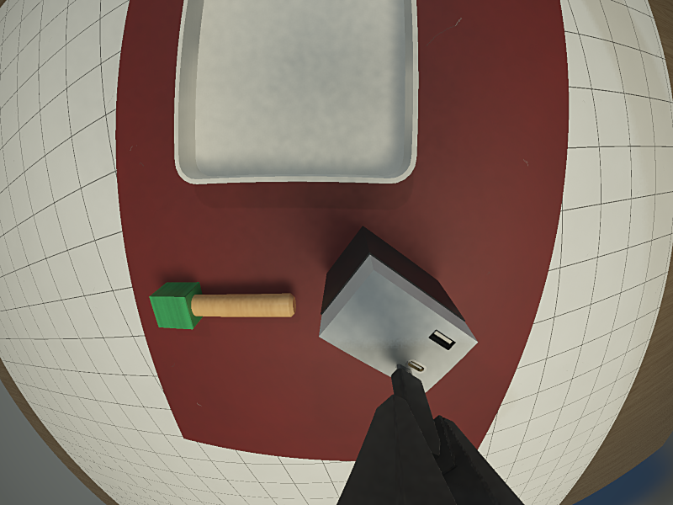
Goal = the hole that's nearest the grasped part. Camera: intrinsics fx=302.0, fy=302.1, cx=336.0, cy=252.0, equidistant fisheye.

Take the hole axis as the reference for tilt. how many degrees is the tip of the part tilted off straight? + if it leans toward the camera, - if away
-7°
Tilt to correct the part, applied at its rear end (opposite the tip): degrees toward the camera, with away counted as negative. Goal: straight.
-7°
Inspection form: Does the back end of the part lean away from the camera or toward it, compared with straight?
The back end leans 7° toward the camera.
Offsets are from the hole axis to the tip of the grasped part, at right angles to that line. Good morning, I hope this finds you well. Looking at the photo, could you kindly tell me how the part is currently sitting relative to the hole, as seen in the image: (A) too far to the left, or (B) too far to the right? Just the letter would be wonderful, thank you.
A
